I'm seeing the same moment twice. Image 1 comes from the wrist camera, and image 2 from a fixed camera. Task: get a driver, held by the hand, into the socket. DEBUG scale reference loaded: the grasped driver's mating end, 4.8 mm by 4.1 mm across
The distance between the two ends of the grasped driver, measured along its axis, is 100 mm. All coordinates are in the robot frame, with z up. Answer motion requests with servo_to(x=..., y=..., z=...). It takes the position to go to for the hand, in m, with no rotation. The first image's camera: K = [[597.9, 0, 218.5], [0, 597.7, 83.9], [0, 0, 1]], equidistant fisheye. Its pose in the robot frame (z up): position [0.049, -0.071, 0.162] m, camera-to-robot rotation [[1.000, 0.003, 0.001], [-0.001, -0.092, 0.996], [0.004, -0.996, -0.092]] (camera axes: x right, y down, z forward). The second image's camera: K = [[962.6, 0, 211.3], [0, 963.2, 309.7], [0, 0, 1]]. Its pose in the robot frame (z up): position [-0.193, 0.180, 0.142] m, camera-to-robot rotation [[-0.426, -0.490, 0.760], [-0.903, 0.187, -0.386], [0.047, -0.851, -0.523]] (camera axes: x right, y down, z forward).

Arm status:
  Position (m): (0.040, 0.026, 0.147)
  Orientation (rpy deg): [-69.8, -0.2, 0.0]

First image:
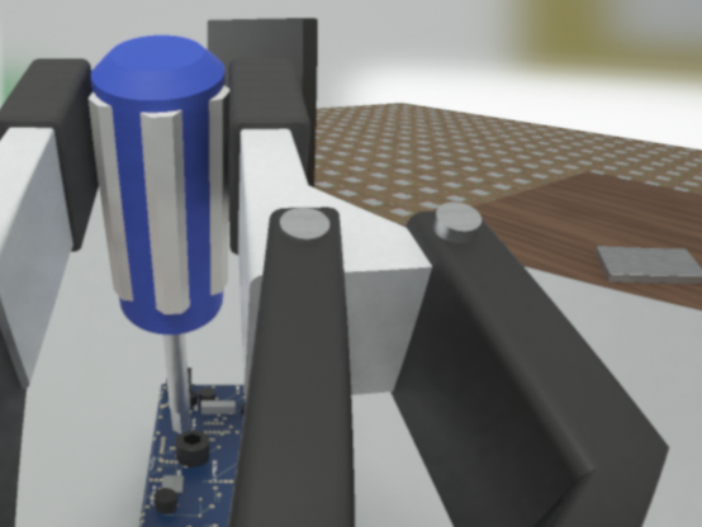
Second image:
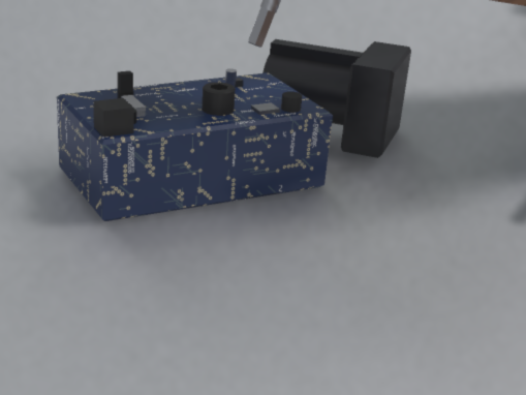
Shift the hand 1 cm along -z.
servo_to(x=0.040, y=0.026, z=0.137)

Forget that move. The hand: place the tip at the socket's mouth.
servo_to(x=0.042, y=0.035, z=0.135)
